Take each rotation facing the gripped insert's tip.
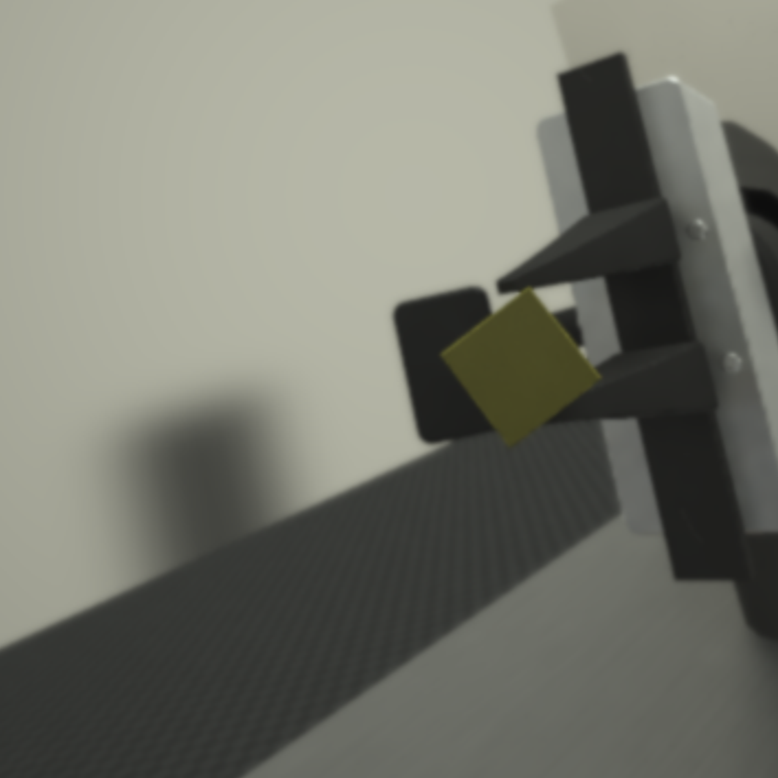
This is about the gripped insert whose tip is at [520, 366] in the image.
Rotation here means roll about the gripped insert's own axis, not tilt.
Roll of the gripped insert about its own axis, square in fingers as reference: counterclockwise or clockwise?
counterclockwise
